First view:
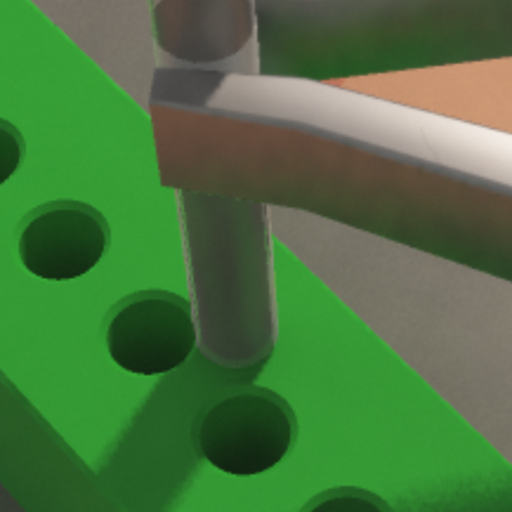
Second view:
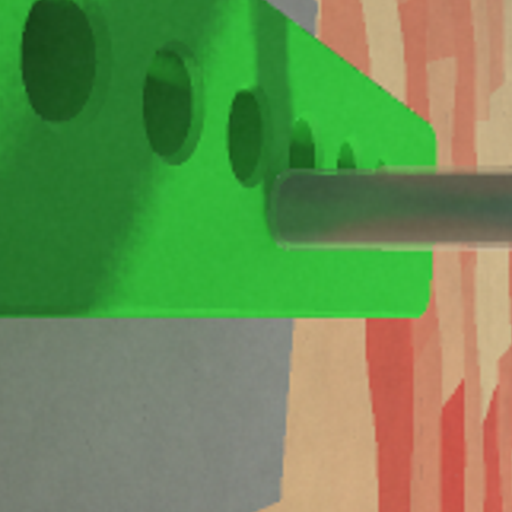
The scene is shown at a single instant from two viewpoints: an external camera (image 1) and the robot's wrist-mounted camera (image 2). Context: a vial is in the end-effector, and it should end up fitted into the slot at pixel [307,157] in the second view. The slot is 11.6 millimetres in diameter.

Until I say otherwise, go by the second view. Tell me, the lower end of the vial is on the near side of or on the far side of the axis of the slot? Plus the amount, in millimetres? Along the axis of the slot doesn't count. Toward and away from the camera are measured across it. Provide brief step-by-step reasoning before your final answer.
The second view: tip at [282, 209], slot at [307, 157]
The first view: tip at [237, 335], slot at [150, 332]
Let g be the gap along the axis, d the offset away from the second view's camera, and s the offset downward in the second view
s ≈ 7.1 mm
In the second view it looks -3.1 mm out along the axis: 0.94 g + 0.35 d - 0.01 s = -3.1
In the first view it looks 11.1 mm across the axis (right is positive): -0.6 d + 0.8 s = 11.1
Solving: g = 0.1 mm, d = -9.0 mm
Answer: 9.0 mm to the near side

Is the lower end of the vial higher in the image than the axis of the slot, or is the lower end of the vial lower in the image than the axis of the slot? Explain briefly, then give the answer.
Tip at [282, 209], slot at [307, 157]
Gap along the axis ≈ 0.2 mm
Pushed straight in, it lands at [281, 209]
Its miss has a component of 50.9 px toward the bottom of the picture
Scale that way ≈ 7.18 px/mm
Offset = 50.9 / 7.18 = 7.1 mm
Answer: lower
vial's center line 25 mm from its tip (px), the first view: [225, 227]
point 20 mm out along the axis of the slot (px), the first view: [135, 247]
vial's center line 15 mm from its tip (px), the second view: [391, 208]
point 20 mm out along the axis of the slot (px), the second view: [443, 156]
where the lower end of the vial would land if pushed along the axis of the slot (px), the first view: [237, 335]
